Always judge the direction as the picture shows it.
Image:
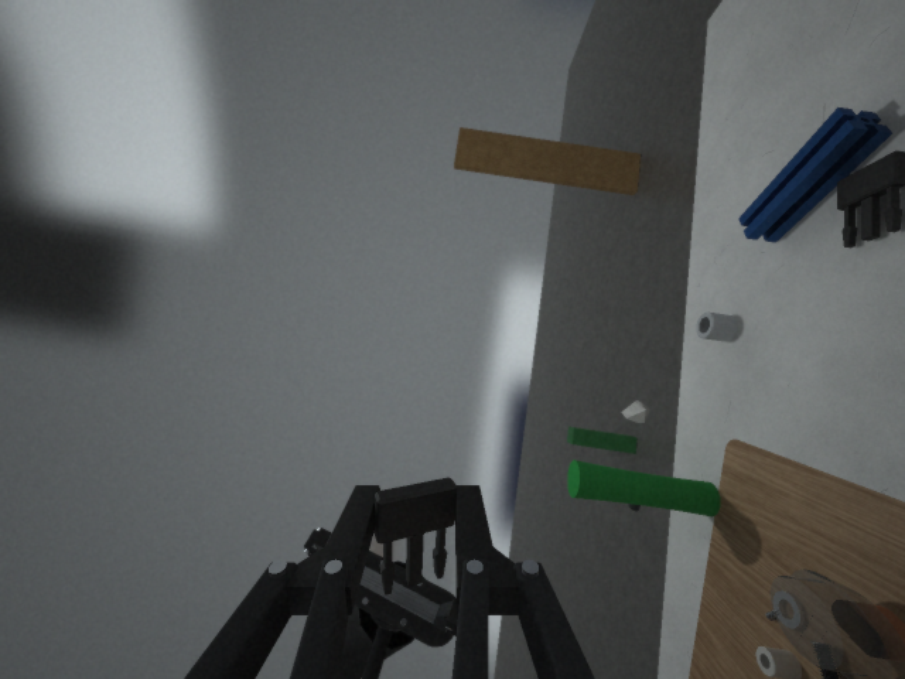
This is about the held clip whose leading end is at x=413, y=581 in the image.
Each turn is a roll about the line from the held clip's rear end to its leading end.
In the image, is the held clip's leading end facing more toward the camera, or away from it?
Away
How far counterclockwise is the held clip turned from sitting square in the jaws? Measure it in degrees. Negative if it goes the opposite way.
+23
